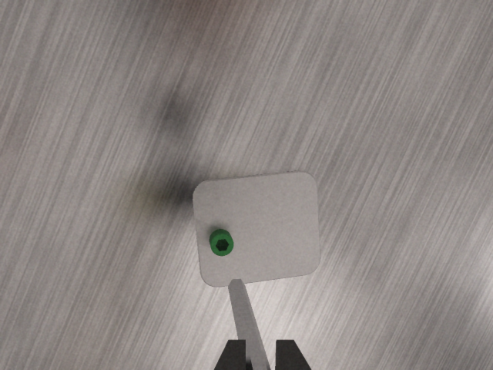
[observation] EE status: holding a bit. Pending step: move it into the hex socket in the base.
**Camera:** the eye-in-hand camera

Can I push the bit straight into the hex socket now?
Not yet. Tilt the bit's tail end 2° right, pivoting on its tip. Turn it 4° counterclockwise, as seen from its tail end. Then guide it straight in.
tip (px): (236, 285)
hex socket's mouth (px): (222, 245)
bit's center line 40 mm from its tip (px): (251, 346)
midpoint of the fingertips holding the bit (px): (260, 360)
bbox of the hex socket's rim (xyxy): [215, 239, 228, 251]
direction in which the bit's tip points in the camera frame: [-0.12, -0.15, 0.98]
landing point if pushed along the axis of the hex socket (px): (222, 245)
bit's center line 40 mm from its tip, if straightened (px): (258, 348)
